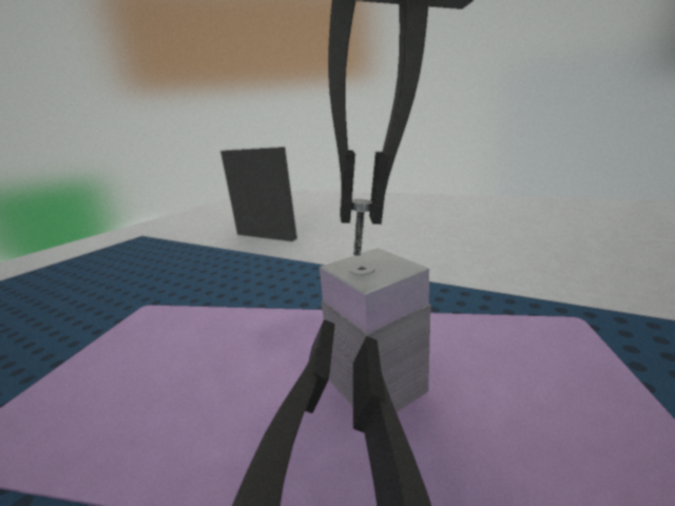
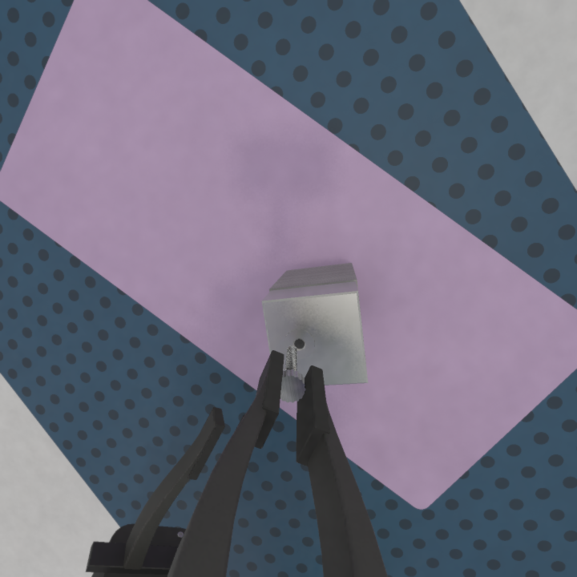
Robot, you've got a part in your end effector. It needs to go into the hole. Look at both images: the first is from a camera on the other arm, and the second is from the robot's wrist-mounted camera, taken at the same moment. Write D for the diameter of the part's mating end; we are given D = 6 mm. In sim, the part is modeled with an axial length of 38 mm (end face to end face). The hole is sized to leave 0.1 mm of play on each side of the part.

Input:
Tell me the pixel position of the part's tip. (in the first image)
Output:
[356, 254]
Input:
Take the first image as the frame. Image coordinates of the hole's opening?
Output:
[362, 267]
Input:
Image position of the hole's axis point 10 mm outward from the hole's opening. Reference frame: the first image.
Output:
[361, 254]
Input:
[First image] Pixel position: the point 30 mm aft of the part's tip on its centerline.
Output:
[360, 213]
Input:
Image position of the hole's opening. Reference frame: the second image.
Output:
[299, 344]
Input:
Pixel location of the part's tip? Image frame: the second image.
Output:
[292, 349]
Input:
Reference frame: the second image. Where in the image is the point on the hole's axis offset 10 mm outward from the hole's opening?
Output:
[297, 351]
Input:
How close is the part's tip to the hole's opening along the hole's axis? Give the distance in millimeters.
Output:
10.6 mm
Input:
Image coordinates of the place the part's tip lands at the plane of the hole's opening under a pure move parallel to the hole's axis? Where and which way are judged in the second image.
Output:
[294, 342]
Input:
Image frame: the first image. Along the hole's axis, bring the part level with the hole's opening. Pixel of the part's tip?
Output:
[357, 268]
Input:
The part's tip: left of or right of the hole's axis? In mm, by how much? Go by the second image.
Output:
left, 3.1 mm
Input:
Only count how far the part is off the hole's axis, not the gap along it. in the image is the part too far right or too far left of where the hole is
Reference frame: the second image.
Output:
too far left
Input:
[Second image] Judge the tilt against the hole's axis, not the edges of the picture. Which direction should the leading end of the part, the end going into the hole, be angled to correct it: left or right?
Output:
right
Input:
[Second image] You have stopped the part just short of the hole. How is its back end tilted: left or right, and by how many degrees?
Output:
Right, 7°
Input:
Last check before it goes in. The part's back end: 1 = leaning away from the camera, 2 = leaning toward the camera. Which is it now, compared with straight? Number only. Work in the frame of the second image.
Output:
1
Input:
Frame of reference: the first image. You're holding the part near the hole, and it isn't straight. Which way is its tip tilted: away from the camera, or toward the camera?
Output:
away
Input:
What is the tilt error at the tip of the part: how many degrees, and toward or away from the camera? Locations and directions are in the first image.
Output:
2° away from the camera
